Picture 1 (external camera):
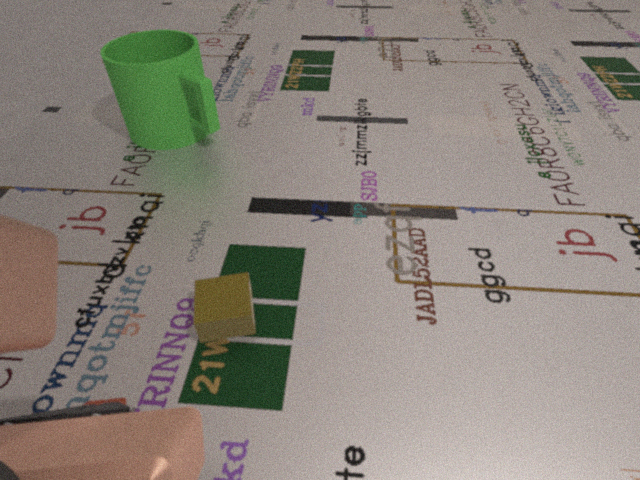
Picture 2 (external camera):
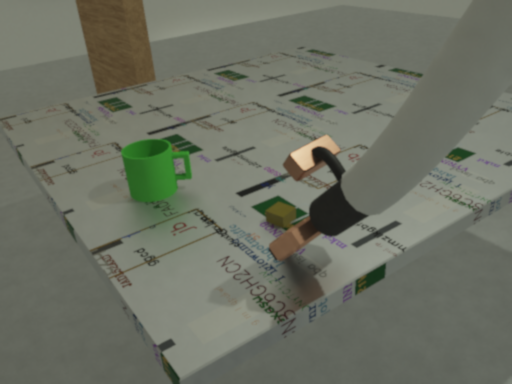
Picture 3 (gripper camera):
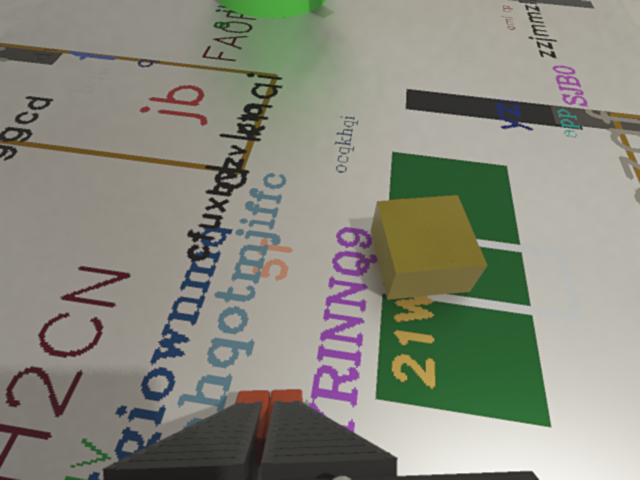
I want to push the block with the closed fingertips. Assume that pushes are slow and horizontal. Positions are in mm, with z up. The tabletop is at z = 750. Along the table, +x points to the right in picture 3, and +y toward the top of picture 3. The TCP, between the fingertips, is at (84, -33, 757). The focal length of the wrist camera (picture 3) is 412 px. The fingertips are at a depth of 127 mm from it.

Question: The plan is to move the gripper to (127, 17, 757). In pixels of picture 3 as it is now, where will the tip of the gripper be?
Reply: (391, 264)

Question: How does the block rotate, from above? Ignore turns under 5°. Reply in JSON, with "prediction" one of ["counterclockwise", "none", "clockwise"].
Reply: {"prediction": "none"}

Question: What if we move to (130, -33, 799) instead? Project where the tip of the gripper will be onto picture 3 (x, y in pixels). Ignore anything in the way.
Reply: (459, 353)

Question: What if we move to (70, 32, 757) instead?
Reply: (245, 230)

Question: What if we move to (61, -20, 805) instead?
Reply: (161, 285)

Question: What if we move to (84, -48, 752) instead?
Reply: (268, 455)
